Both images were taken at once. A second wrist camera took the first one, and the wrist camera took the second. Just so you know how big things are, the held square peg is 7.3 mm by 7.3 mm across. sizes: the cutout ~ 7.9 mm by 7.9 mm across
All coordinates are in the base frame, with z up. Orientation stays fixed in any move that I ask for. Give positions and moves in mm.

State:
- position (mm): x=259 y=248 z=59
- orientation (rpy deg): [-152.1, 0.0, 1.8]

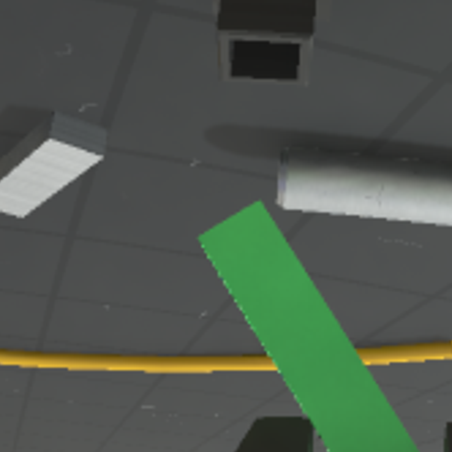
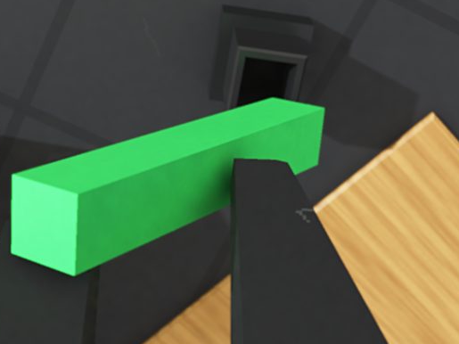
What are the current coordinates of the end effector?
x=259 y=248 z=59
